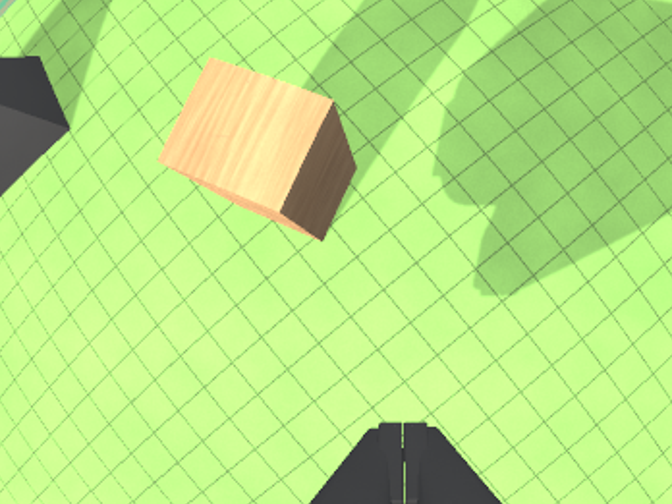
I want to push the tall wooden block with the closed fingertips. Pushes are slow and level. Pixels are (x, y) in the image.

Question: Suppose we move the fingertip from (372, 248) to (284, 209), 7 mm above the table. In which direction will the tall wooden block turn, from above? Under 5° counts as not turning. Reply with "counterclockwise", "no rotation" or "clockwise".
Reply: clockwise

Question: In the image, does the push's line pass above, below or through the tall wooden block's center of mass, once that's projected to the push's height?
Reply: Below it

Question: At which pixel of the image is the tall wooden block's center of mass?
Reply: (274, 163)

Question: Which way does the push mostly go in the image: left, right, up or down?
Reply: left
